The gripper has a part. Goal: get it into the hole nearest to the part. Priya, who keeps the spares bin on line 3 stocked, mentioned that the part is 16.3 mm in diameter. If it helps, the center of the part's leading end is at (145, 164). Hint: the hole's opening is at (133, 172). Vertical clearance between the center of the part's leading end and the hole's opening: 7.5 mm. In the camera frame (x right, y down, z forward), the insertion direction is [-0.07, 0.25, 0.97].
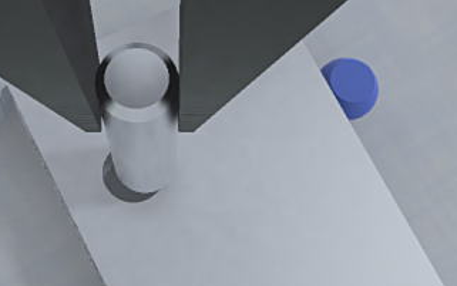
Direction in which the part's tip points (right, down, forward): [0.00, 0.24, 0.97]
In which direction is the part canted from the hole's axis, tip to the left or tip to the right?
Right
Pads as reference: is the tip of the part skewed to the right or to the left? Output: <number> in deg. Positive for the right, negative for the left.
0
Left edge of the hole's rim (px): (102, 171)
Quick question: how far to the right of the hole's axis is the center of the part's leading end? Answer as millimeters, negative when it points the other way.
3.0
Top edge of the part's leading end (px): (145, 141)
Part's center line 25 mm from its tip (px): (142, 137)
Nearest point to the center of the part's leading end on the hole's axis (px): (134, 165)
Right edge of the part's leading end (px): (169, 164)
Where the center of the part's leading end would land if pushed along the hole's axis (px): (144, 171)
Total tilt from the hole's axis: 4°
